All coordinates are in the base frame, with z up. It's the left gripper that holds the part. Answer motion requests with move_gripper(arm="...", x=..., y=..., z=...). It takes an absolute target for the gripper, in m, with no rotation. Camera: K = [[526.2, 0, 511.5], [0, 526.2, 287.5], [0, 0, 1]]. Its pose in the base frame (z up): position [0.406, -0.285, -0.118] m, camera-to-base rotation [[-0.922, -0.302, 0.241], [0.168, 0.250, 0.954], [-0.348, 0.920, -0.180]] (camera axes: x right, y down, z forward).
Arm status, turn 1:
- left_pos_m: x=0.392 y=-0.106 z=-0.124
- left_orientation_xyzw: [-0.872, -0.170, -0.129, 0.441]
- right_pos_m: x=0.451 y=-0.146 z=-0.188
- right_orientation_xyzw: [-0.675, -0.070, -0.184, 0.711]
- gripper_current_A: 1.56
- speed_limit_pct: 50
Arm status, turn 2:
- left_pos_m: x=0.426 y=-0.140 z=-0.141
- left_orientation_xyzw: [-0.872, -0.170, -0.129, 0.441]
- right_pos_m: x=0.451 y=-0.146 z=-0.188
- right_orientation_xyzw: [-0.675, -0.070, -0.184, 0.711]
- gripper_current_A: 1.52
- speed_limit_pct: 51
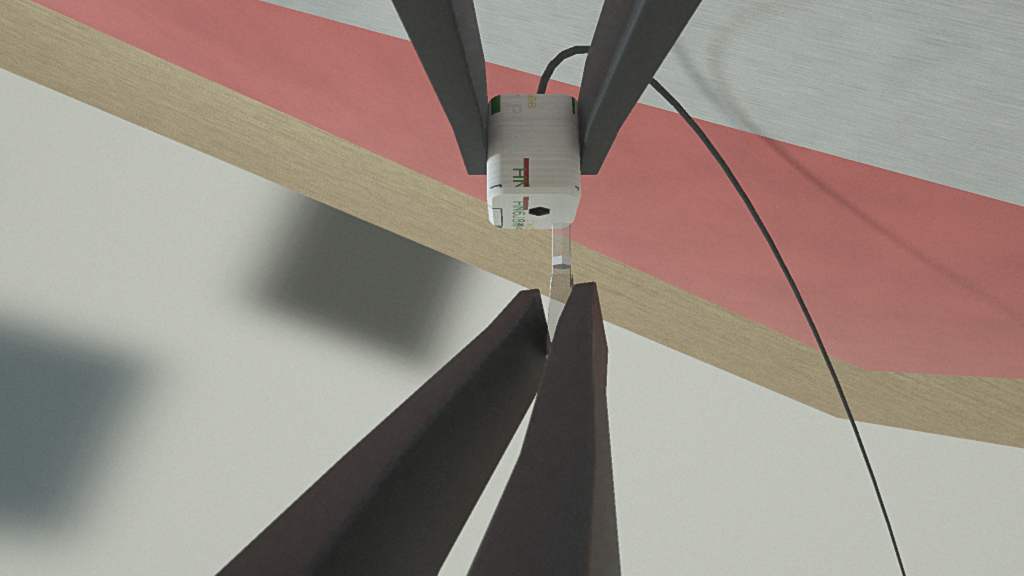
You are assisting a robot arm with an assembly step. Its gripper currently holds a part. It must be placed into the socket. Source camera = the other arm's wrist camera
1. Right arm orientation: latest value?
[-0.675, -0.070, -0.184, 0.711]
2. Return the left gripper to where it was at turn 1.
move_gripper(arm="left", x=0.392, y=-0.106, z=-0.124)
